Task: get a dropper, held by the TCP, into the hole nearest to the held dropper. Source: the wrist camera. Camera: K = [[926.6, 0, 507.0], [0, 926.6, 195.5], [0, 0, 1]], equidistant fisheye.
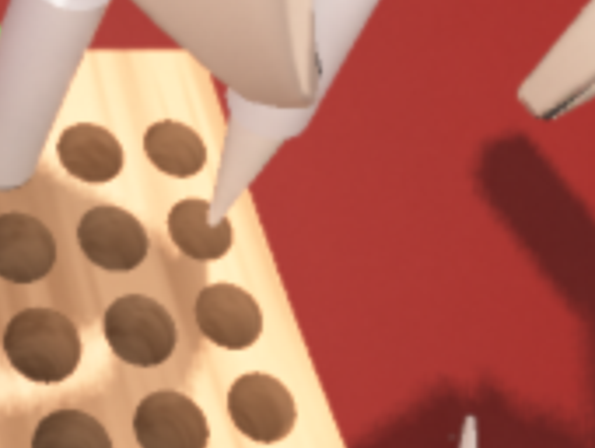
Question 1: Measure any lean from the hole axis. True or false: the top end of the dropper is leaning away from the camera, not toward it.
False
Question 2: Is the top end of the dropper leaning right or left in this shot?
Left.
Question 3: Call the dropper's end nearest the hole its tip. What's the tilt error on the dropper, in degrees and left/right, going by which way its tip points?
7° right
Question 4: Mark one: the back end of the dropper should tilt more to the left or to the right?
right
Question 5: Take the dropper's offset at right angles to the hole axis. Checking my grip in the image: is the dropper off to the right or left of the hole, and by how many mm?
Right, 0.9 mm
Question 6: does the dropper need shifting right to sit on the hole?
no
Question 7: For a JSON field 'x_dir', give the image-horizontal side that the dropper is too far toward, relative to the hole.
right
